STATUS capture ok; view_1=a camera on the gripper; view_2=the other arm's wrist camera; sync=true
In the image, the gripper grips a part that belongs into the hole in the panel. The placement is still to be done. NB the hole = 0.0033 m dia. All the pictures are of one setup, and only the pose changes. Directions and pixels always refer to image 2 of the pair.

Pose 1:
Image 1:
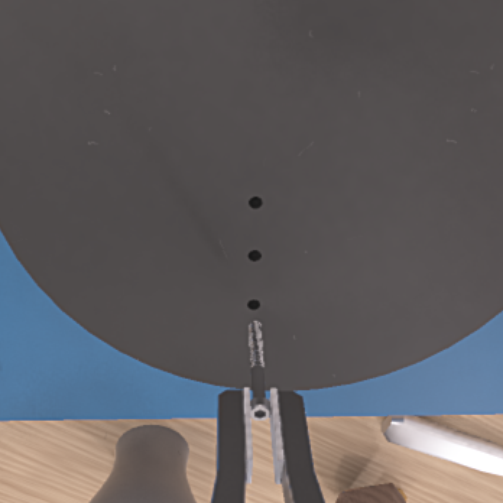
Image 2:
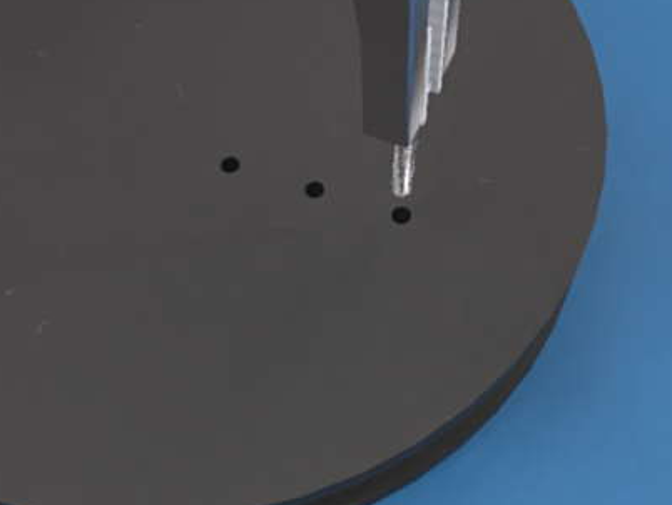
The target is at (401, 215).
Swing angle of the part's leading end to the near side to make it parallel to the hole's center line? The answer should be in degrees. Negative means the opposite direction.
1
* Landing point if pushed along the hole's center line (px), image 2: (400, 215)
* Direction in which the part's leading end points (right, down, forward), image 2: [-0.04, 0.37, 0.93]

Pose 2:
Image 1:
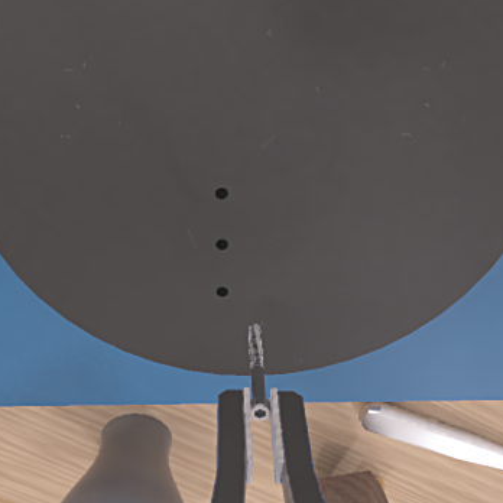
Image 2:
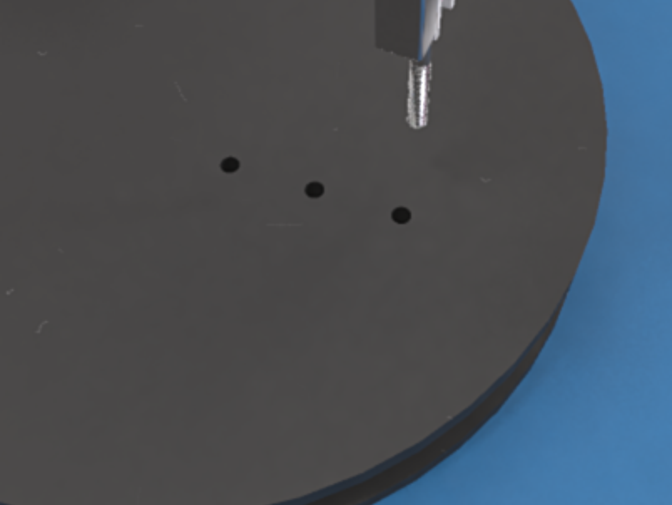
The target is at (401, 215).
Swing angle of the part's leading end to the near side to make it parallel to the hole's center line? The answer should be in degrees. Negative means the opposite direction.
0
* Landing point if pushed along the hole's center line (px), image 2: (414, 176)
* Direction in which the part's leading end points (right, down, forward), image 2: [0.00, 0.38, 0.92]

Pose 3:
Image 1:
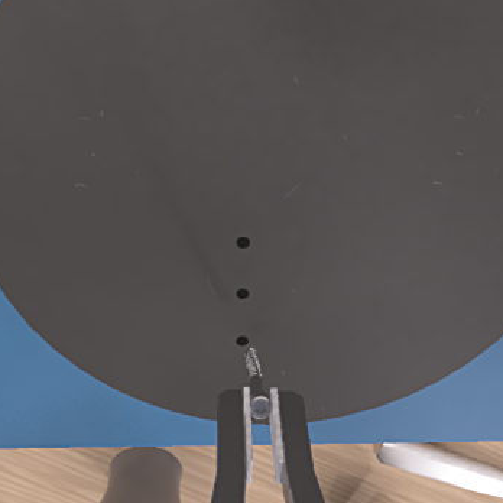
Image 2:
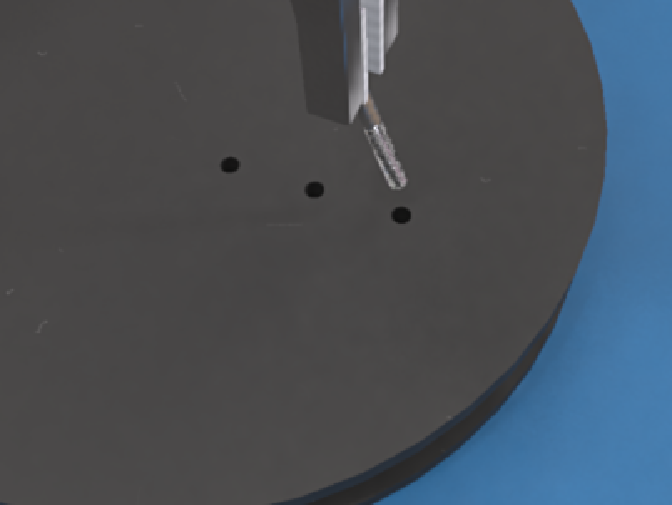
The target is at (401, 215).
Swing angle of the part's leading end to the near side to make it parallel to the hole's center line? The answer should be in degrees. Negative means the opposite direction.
-8
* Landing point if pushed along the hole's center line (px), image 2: (397, 203)
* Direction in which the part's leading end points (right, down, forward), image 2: [0.31, 0.49, 0.81]

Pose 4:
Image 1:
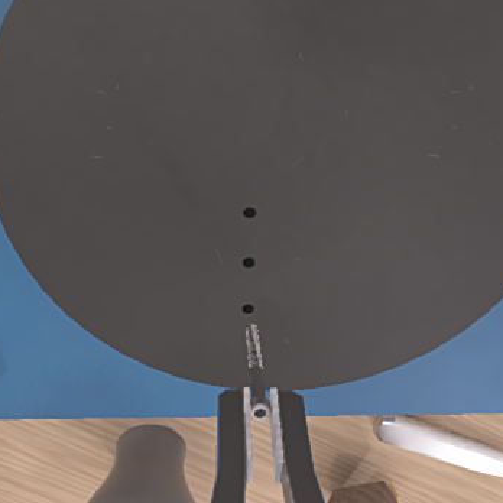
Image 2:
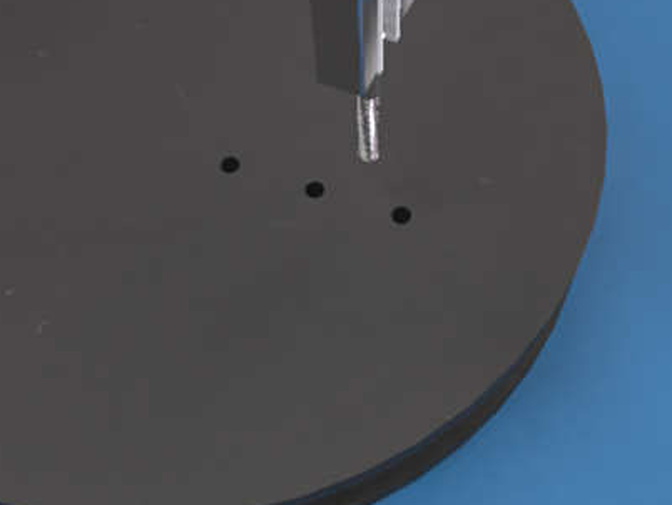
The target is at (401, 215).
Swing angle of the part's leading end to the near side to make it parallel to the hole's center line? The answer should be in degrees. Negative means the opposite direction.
-1
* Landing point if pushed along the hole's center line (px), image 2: (370, 204)
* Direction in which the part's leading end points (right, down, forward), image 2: [-0.01, 0.41, 0.91]
